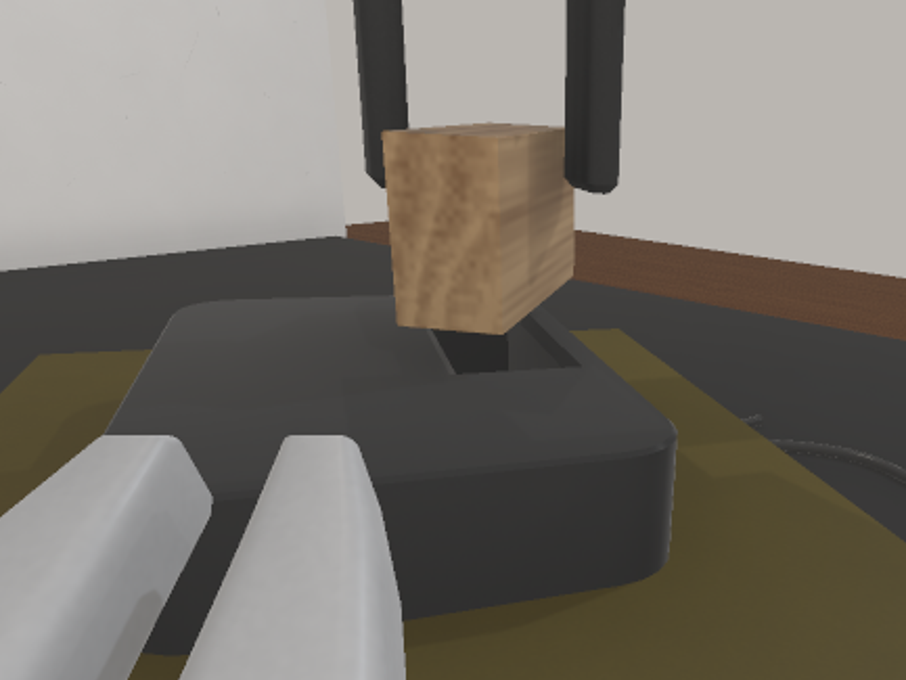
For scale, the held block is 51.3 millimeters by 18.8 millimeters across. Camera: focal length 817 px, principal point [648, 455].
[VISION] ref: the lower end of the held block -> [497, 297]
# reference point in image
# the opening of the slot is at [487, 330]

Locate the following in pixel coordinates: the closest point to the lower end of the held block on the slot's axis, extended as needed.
[486, 295]
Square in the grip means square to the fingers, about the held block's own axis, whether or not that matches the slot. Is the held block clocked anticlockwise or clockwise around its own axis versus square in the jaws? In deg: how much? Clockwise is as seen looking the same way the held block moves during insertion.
30° clockwise
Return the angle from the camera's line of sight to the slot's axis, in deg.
76
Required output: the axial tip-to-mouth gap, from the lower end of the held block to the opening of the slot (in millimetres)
7
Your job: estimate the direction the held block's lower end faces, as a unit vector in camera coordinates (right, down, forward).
[-0.05, 0.91, 0.40]
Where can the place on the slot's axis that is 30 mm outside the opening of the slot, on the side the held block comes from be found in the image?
[482, 176]
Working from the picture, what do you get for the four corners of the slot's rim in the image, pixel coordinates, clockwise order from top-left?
[421, 304], [507, 301], [568, 364], [459, 370]
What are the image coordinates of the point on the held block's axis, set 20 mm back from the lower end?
[494, 192]
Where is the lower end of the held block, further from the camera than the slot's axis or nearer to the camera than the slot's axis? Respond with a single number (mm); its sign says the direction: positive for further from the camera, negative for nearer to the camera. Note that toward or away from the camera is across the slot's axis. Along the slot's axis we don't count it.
-2
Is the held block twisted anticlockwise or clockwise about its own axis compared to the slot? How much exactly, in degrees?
30° clockwise
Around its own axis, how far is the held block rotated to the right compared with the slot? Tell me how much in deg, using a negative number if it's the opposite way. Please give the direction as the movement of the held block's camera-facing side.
-30
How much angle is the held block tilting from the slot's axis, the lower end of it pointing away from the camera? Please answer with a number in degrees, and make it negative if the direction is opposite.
1
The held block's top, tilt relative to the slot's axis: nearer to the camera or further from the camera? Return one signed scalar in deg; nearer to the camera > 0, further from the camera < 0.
1
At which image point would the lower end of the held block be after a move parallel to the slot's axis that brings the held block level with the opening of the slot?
[498, 333]
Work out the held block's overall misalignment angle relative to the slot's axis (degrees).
1
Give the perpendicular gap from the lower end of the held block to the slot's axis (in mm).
3
